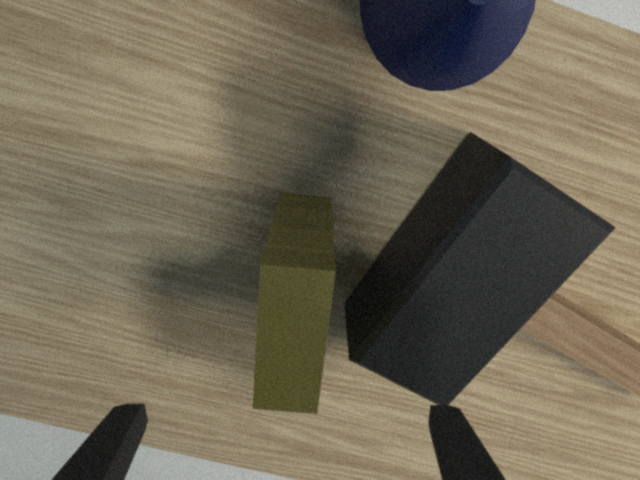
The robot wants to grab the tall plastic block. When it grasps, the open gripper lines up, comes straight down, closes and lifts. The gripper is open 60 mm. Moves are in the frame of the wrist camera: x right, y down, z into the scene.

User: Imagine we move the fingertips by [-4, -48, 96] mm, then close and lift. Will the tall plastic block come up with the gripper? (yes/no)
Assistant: no
